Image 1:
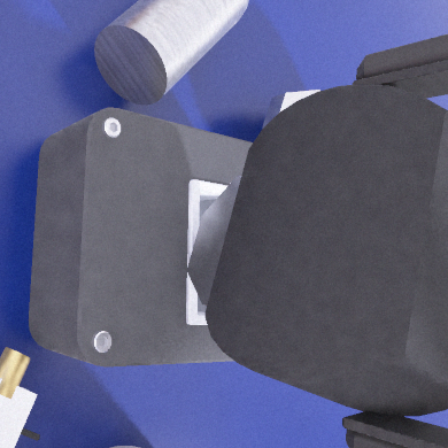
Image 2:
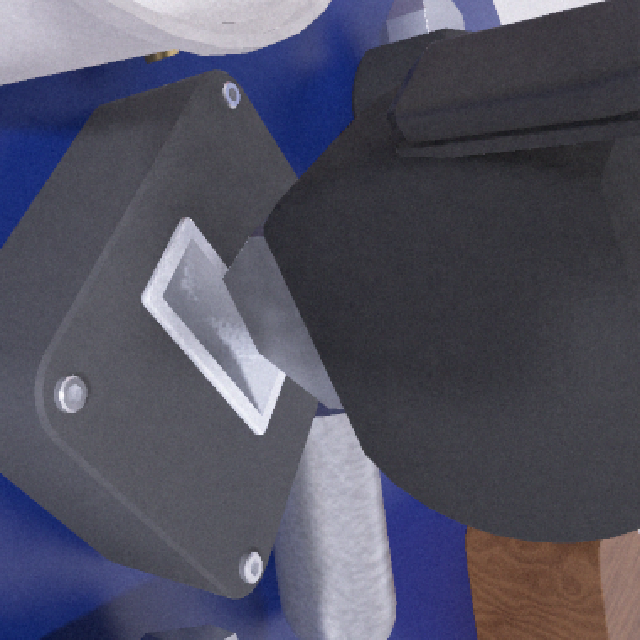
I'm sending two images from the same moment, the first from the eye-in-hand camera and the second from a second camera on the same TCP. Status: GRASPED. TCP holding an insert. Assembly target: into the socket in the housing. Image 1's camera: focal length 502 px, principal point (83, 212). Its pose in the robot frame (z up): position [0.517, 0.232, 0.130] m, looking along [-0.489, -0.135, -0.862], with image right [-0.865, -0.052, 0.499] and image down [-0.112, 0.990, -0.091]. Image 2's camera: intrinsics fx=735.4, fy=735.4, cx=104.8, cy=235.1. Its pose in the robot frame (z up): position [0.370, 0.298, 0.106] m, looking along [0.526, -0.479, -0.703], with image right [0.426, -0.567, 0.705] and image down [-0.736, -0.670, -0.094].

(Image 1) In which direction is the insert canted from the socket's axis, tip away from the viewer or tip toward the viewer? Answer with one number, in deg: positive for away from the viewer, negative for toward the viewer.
-1

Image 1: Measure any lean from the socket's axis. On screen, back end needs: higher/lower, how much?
Higher, 3°

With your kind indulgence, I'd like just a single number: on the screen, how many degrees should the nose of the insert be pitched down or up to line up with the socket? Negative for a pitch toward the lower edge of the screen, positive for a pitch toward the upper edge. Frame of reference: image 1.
-3°

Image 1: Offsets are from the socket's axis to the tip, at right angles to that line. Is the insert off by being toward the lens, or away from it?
Toward the lens, 5.3 mm.

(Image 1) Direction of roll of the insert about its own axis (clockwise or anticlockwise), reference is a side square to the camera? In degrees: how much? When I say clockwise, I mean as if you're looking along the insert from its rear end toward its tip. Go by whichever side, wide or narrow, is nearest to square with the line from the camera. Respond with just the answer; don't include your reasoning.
20 degrees clockwise

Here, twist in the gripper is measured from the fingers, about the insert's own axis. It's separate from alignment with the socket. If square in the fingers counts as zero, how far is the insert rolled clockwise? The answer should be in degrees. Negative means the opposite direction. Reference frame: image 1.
16

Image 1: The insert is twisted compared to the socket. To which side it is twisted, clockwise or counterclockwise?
Clockwise

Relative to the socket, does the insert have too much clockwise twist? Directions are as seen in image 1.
Yes.
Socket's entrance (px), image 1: (216, 252)
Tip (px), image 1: (202, 246)
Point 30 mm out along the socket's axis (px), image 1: (328, 249)
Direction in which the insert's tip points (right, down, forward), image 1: [-0.52, 0.04, 0.85]
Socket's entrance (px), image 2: (228, 330)
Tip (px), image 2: (248, 306)
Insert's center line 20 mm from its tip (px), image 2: (367, 301)
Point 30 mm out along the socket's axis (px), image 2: (426, 329)
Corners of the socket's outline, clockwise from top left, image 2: (191, 236), (283, 357), (262, 416), (161, 297)
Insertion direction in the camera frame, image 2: [-0.71, 0.09, 0.70]
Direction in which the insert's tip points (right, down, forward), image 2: [-0.66, 0.11, 0.74]
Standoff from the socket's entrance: 1.0 mm
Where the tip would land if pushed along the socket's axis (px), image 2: (243, 306)
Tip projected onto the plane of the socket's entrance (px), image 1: (199, 246)

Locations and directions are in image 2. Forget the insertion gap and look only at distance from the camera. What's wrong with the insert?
Too far from the camera.

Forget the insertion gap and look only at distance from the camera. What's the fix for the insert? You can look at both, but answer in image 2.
Move it toward the camera.
